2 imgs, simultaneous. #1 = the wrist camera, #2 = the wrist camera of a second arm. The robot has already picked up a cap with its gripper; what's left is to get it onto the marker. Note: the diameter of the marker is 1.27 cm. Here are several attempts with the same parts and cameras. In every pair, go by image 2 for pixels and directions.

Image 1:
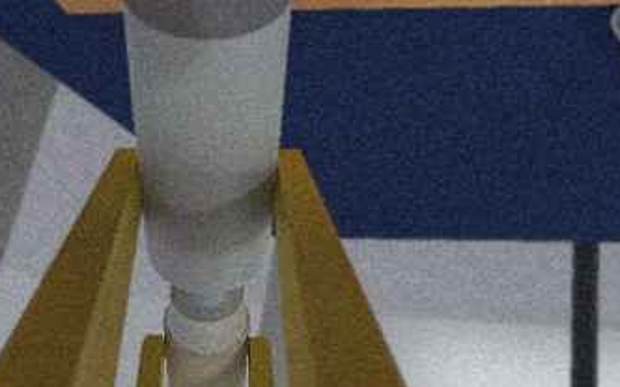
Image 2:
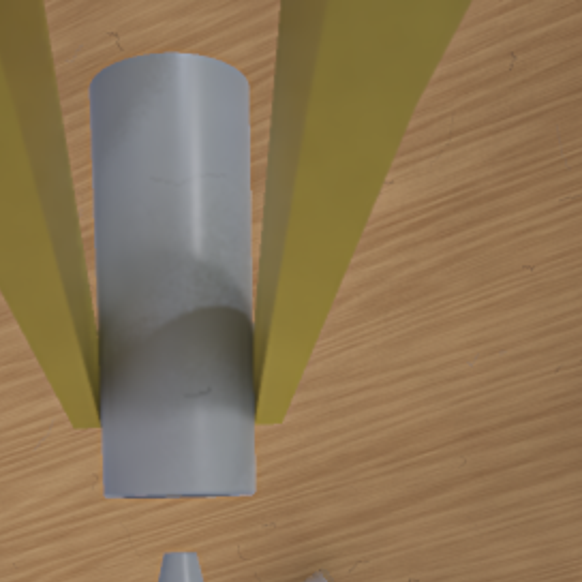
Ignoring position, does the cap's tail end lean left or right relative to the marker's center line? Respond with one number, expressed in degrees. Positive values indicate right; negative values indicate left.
0

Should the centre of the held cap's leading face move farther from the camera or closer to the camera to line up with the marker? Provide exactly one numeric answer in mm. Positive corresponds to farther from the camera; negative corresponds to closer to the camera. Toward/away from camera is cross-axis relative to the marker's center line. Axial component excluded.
-0.2
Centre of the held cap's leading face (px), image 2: (179,496)
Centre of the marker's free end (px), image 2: (180,552)

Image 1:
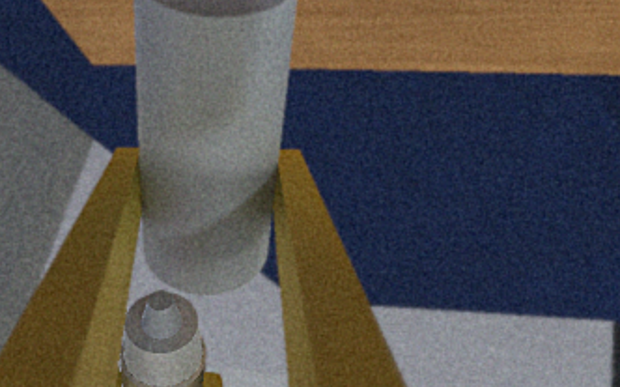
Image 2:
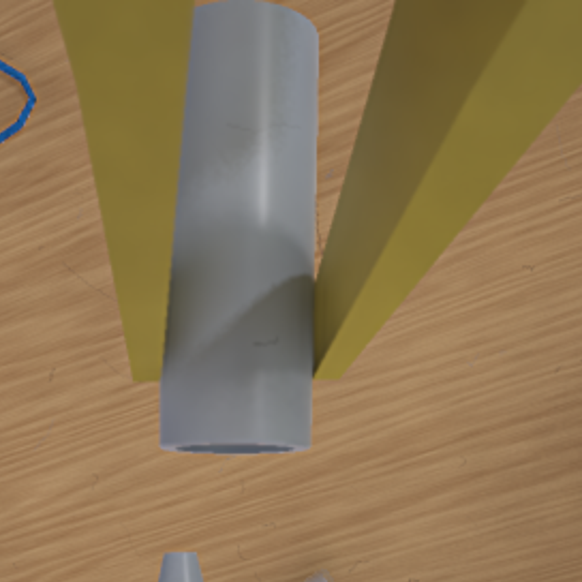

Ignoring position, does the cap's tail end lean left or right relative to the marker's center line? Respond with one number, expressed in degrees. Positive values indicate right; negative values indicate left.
+1

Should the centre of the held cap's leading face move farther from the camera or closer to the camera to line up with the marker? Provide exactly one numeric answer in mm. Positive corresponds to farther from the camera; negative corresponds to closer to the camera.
-1.1
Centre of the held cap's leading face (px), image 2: (235,449)
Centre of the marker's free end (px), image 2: (180,552)

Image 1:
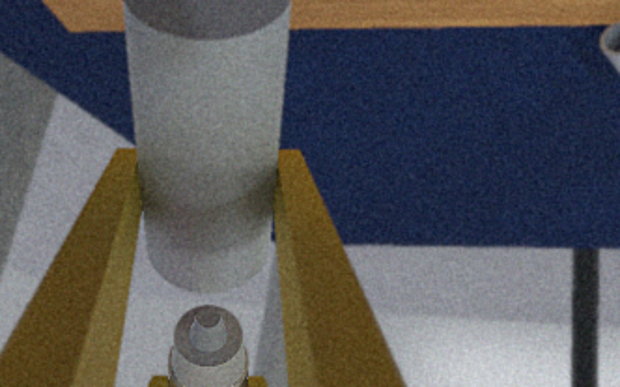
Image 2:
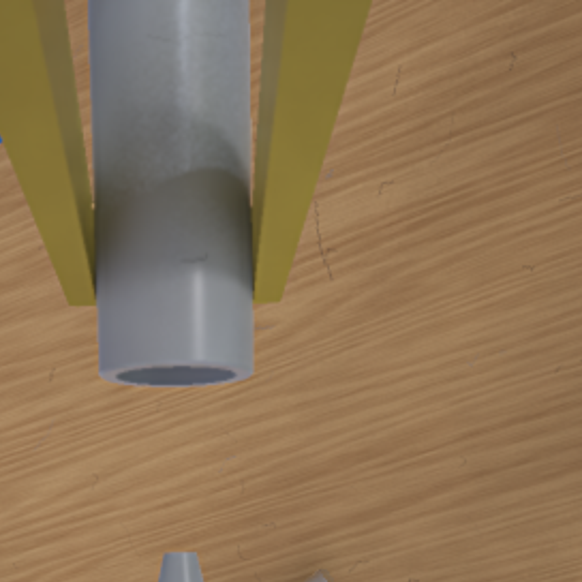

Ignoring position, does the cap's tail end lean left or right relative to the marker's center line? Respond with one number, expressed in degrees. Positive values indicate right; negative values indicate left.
0

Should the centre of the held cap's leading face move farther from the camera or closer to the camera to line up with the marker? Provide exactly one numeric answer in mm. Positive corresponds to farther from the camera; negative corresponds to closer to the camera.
0.0
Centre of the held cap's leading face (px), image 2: (176,376)
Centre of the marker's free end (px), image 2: (180,552)

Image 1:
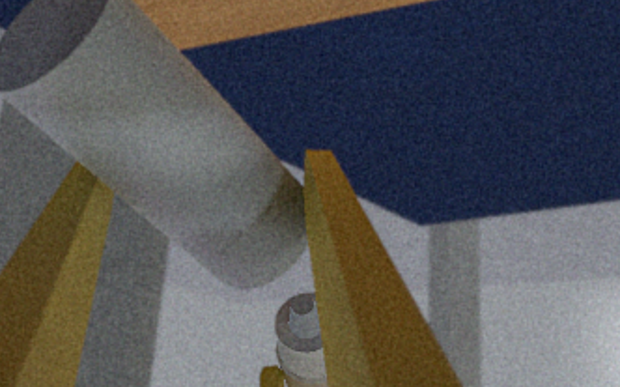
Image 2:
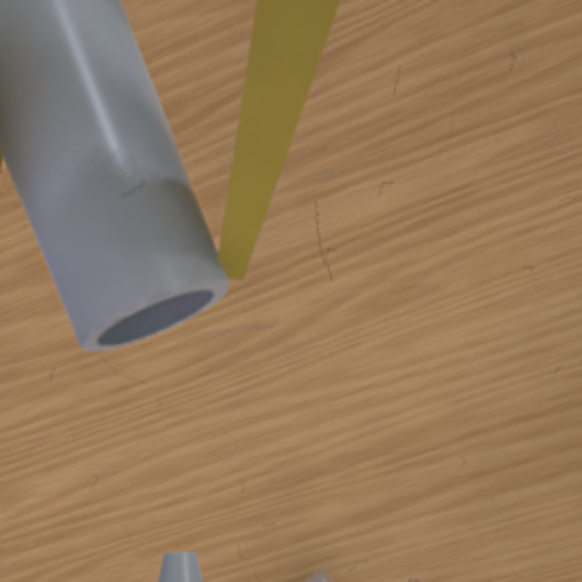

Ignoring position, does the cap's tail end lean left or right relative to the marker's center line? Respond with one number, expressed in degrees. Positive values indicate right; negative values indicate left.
-21

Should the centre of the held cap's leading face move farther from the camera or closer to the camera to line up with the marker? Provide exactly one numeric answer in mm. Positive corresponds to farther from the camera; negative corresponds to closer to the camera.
+3.9
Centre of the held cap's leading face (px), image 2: (155,318)
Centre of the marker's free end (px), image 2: (180,552)

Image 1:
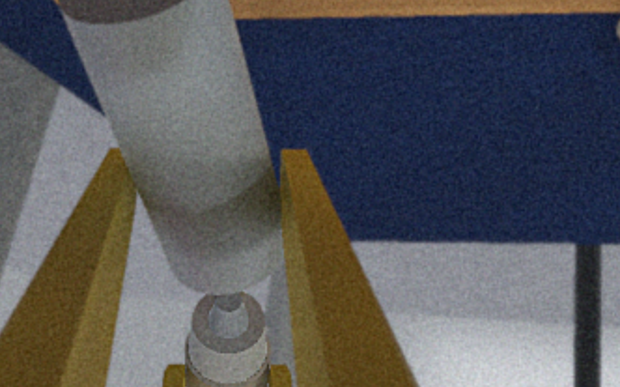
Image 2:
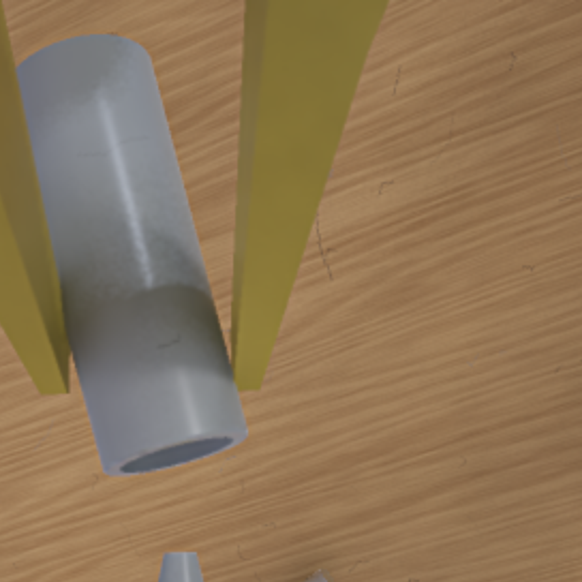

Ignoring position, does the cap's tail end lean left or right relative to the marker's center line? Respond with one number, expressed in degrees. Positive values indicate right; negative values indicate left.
-14

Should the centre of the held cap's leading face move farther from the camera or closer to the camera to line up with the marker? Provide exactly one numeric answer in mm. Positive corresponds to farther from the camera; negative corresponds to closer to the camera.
-1.9
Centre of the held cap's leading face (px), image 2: (176,455)
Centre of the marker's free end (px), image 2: (180,552)
